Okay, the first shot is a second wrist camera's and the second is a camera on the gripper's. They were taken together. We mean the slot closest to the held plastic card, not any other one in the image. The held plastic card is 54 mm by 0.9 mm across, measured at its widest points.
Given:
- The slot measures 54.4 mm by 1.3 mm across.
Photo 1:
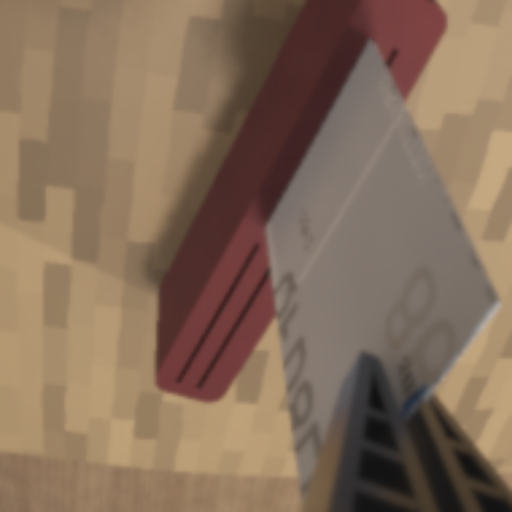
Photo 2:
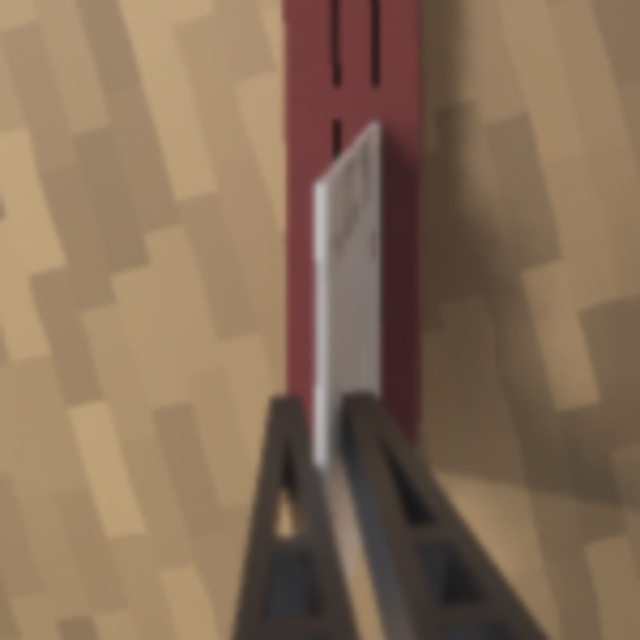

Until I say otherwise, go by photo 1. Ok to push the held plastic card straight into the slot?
Yes. It's lined up and straight, so push it straight in.
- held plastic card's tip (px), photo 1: (316, 139)
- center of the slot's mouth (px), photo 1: (316, 139)
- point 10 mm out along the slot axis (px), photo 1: (322, 162)
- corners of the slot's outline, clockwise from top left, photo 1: (367, 41), (372, 43), (270, 226), (265, 225)
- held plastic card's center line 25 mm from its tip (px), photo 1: (332, 200)
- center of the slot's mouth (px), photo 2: (376, 290)
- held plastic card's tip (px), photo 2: (377, 291)
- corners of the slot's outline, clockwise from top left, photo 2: (372, 124), (380, 124), (378, 448), (370, 448)
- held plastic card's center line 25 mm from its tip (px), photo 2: (366, 327)
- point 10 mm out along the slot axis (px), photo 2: (372, 304)
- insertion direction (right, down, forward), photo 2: [0.24, -0.08, 0.97]
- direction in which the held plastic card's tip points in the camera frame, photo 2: [0.23, -0.08, 0.97]
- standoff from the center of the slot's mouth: 0 mm
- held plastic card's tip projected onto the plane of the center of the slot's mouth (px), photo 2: (377, 291)
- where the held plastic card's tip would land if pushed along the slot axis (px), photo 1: (316, 139)
